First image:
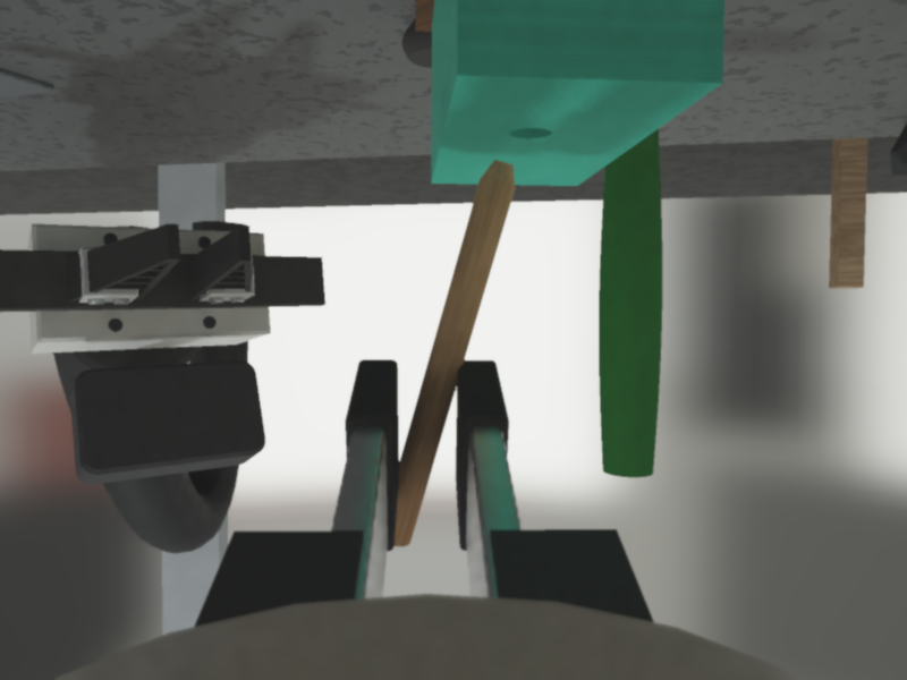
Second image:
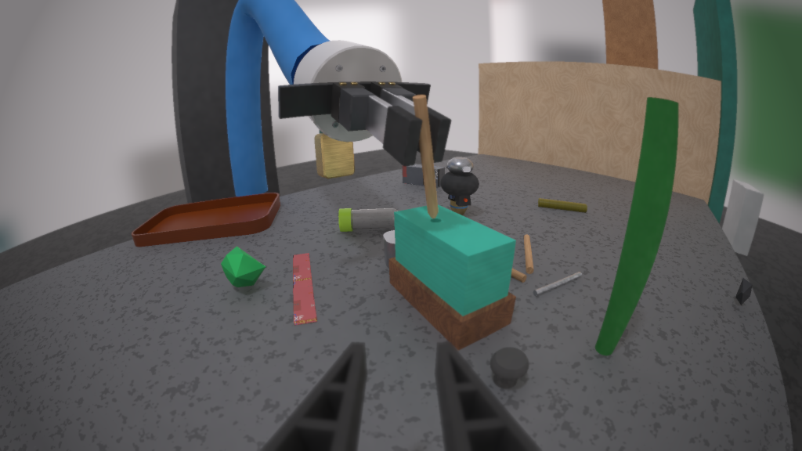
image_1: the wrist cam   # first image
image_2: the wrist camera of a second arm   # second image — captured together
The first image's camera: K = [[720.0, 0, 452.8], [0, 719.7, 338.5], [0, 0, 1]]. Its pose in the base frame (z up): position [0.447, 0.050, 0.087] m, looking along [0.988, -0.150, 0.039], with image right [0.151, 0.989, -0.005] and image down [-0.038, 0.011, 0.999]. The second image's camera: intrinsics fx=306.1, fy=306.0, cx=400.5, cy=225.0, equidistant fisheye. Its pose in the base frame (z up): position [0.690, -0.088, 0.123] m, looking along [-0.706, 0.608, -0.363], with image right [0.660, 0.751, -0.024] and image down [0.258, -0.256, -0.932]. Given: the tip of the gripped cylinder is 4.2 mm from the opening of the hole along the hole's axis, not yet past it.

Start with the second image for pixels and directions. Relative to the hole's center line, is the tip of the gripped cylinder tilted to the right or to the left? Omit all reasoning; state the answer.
right

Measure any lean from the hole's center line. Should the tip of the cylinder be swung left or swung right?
It should be swung left.

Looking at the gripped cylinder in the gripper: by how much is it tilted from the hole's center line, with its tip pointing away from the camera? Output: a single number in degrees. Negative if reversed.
18

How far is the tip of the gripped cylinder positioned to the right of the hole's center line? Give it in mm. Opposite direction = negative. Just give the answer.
-1

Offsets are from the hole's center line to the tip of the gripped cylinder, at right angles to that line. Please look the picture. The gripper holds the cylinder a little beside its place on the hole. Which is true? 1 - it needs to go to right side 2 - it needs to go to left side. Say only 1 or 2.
1

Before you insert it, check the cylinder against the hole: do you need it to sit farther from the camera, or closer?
Farther

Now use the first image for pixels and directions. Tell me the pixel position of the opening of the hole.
(530, 133)

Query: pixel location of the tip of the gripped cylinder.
(503, 162)

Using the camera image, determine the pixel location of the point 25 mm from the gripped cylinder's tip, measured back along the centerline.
(463, 300)

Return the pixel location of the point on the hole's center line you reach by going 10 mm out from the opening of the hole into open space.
(529, 193)

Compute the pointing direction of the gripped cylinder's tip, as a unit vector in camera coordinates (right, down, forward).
[0.27, -0.94, -0.22]

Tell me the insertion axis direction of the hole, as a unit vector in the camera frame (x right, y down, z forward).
[0.01, -1.00, -0.04]

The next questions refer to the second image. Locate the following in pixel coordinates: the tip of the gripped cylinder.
(433, 216)

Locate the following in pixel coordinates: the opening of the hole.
(435, 220)

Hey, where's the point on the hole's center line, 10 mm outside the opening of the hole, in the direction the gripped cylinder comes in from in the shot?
(435, 205)

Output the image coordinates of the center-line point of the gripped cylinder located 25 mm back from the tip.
(429, 181)

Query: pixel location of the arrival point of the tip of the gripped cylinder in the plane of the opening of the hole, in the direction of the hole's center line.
(433, 223)

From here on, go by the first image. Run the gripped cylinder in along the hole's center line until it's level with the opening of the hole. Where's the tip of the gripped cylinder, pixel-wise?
(504, 137)

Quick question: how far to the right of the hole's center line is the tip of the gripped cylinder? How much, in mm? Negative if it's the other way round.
-4

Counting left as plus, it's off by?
4 mm
